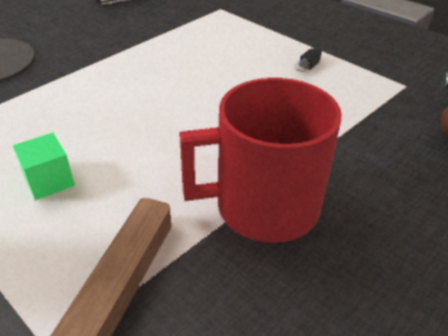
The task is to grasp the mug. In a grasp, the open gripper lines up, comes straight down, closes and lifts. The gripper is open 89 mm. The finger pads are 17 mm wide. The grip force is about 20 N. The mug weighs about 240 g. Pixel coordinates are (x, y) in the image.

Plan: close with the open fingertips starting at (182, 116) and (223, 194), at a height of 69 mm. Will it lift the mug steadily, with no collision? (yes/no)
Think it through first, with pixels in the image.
Way in: clear.
The fingers overlap it by 10 mm from their tips.
Width at the pads: 12 mm
Once gripped, the pads press on it head-on.
Weight: about 240 g
Center of mass: (265, 168), 53 mm horizontally from the middle of where it's gripped
The pads can hold that.
Answer: yes
